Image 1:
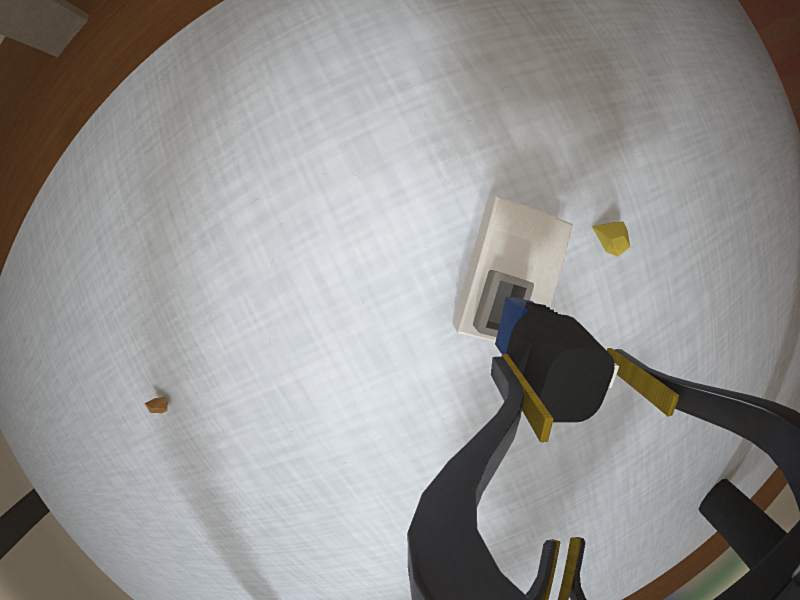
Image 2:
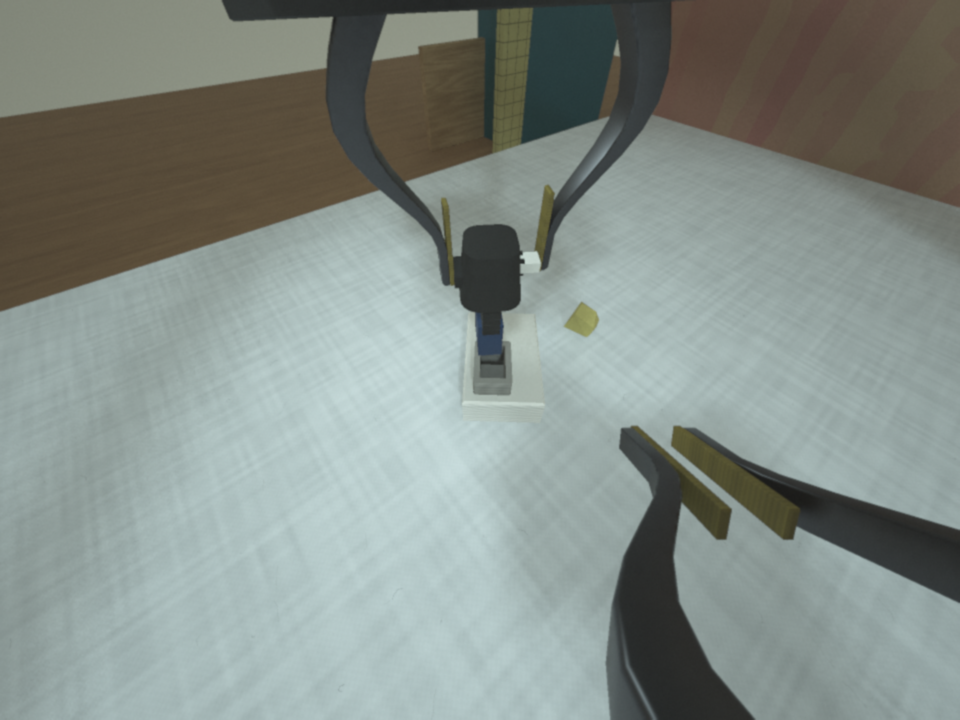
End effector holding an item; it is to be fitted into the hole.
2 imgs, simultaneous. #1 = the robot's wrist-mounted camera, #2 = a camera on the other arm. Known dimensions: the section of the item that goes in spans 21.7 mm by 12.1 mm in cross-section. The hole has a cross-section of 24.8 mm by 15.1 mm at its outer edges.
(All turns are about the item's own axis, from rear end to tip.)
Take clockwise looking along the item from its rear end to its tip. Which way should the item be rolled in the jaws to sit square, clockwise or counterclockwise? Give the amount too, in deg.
9° counterclockwise
